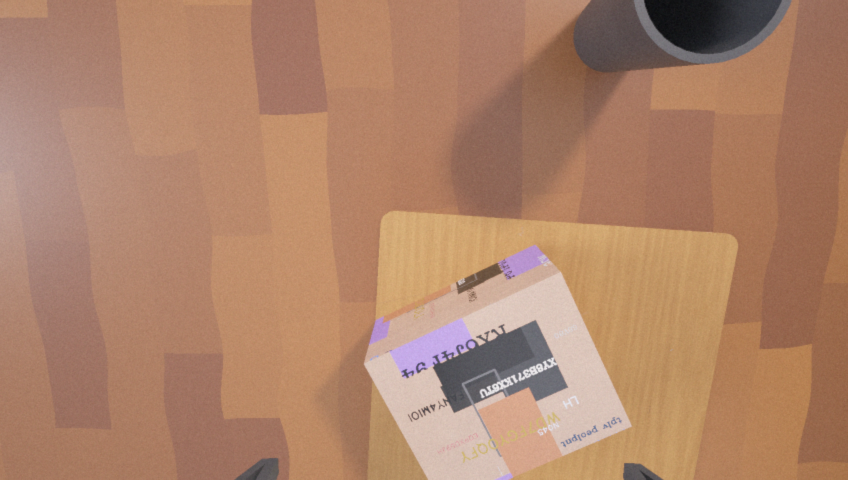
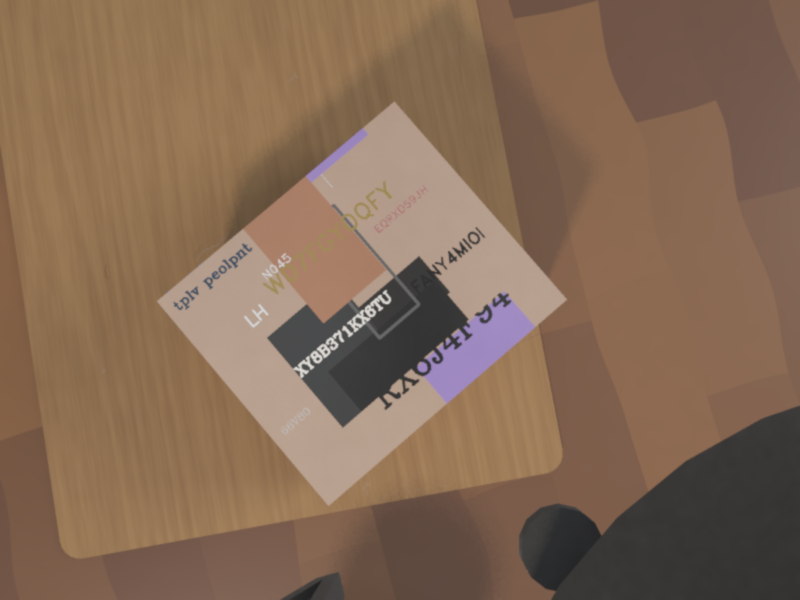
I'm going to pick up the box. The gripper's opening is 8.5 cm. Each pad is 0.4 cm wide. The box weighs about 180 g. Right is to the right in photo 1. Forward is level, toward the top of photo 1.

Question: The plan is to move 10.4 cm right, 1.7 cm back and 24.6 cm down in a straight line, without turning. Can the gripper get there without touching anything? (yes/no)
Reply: no
